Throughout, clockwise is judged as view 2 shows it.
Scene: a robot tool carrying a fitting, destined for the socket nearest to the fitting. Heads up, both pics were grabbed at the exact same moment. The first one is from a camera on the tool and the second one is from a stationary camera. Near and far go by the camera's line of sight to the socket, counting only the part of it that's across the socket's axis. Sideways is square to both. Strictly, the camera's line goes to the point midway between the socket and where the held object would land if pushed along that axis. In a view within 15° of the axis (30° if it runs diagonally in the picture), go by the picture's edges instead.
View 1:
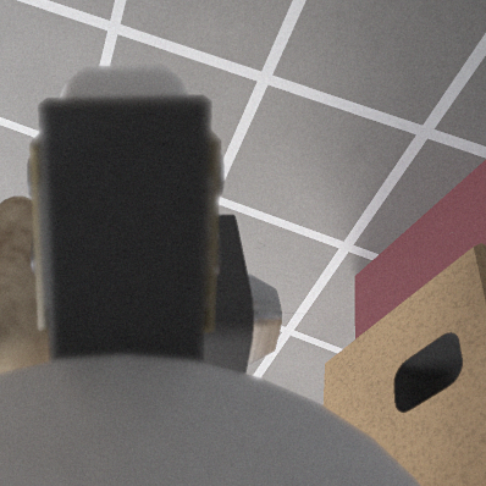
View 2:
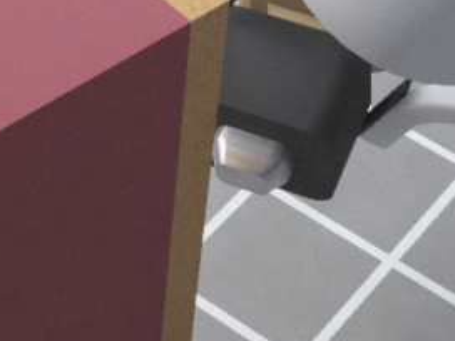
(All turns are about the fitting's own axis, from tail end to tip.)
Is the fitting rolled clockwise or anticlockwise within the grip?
anticlockwise

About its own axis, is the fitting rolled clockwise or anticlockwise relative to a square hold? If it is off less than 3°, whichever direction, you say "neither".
anticlockwise
